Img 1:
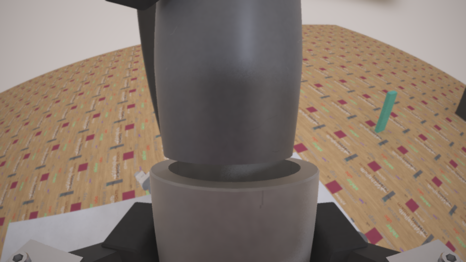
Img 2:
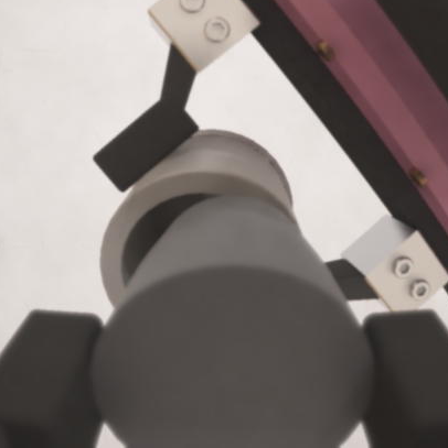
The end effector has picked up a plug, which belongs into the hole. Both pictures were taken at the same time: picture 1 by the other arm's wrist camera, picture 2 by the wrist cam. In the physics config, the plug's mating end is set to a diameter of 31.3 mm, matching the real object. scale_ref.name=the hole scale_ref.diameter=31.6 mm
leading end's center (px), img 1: (228, 152)
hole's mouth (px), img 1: (234, 164)
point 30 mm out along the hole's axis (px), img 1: (234, 42)
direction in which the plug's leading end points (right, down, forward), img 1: [0.00, 1.00, 0.04]
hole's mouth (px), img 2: (202, 272)
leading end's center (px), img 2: (232, 266)
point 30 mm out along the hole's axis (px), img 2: (191, 360)
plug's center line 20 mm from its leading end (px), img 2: (232, 321)
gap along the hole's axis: 3.8 mm
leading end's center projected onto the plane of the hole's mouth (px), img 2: (232, 258)
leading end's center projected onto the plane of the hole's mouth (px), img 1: (228, 170)
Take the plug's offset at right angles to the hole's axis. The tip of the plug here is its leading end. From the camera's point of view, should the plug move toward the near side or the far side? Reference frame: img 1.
Toward the far side.
